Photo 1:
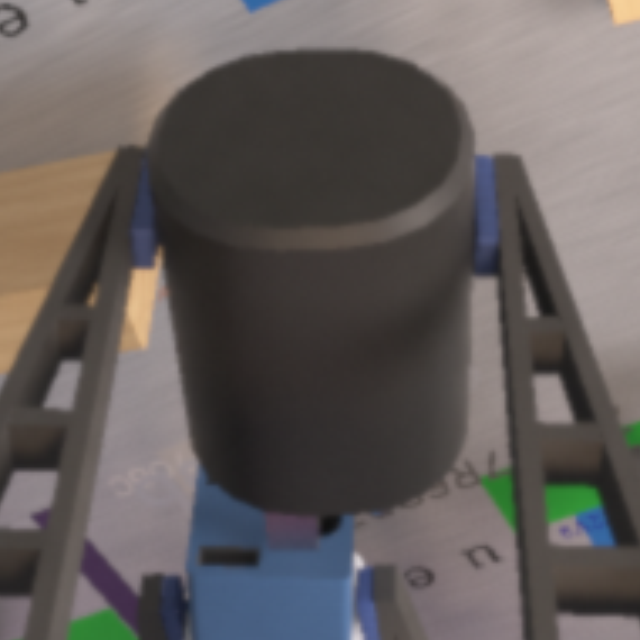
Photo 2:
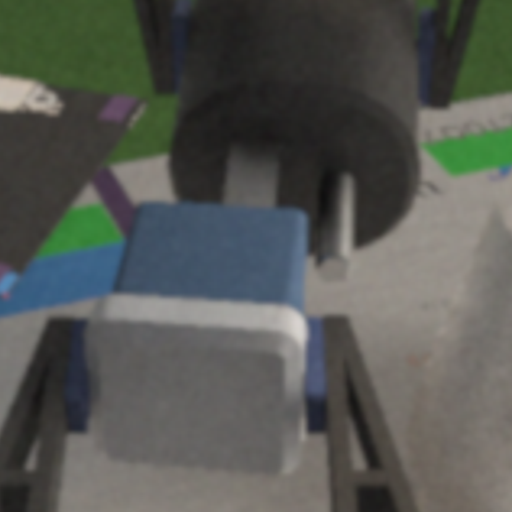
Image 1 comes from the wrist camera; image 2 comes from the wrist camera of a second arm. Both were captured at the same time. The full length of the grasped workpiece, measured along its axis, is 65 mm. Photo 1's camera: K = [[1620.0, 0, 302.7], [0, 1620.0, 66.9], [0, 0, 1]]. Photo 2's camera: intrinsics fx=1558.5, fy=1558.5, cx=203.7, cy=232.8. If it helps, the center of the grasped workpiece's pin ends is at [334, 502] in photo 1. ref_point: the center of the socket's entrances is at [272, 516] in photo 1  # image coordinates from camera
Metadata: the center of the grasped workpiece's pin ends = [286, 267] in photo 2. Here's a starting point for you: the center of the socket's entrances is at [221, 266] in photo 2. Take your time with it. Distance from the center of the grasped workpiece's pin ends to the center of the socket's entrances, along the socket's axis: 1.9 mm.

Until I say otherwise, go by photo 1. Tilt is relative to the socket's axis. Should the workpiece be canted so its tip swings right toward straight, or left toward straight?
Left

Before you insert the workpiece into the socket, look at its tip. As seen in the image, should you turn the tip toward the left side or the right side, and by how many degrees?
The left side, 3 degrees

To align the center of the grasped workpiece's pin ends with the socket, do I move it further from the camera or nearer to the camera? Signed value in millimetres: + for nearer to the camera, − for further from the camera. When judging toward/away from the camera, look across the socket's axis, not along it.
0.6

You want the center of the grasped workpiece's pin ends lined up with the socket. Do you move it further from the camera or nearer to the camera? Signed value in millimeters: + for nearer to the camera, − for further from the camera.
0.6

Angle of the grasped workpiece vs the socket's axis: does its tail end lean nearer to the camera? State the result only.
Yes

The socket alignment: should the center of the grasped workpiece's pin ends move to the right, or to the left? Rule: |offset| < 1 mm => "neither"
Left

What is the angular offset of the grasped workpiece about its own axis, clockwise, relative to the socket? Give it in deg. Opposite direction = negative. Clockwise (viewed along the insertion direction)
-2

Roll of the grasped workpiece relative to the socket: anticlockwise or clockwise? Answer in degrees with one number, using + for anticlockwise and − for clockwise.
2
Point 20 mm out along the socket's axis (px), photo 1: [269, 411]
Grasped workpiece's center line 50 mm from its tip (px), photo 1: [316, 234]
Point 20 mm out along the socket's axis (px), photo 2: [239, 176]
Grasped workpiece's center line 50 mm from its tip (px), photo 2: [302, 45]
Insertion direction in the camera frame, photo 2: [-0.13, 0.59, -0.80]
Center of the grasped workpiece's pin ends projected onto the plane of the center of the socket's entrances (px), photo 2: [285, 276]
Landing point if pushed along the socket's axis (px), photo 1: [334, 512]
